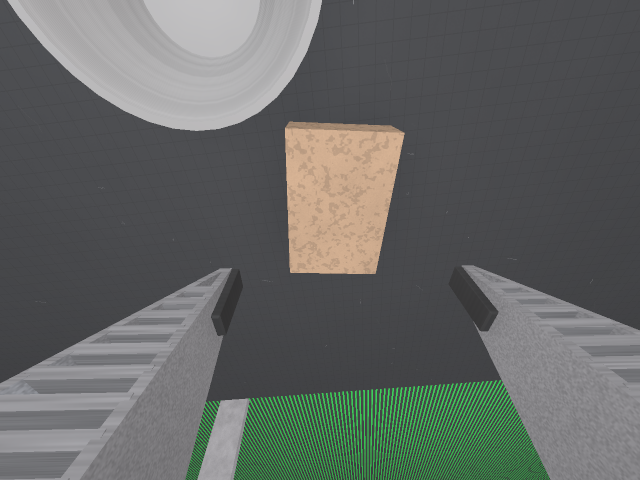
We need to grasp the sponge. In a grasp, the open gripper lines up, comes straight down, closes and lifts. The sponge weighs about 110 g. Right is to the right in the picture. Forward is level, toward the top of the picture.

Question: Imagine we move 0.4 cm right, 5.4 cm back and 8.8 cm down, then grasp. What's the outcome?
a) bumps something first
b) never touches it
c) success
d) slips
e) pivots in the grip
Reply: c

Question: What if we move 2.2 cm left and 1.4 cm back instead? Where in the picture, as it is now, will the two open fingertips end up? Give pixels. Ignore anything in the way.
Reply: (185, 308) and (378, 305)

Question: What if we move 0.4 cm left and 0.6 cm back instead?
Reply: (234, 291) and (435, 288)

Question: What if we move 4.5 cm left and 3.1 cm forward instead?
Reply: (43, 185) and (313, 184)

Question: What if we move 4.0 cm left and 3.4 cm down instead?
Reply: (170, 228) and (326, 226)

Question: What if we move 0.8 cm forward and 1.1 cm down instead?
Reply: (245, 238) and (442, 236)

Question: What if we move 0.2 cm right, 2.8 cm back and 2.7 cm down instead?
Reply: (268, 283) and (411, 281)

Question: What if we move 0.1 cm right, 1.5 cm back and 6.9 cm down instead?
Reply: (277, 219) and (391, 218)

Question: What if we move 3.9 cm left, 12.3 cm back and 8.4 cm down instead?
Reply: (245, 320) and (323, 319)
